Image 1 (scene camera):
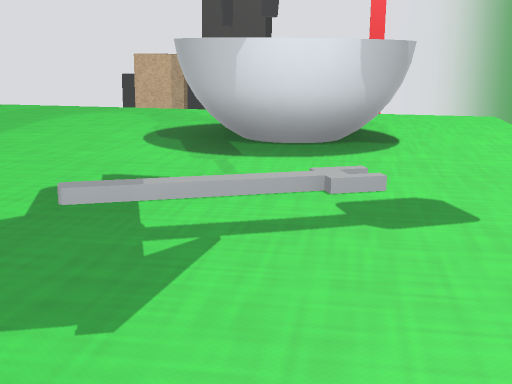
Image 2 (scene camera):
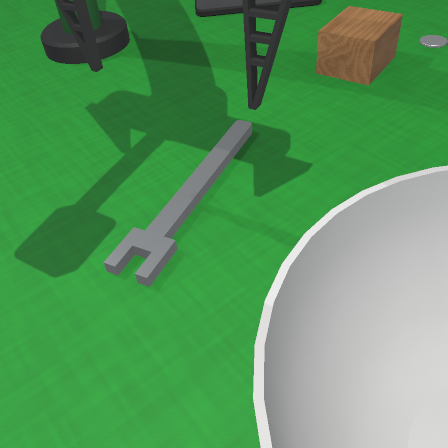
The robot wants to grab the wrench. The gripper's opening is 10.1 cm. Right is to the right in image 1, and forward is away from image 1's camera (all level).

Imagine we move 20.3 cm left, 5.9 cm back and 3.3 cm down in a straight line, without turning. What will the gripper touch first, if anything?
Nothing
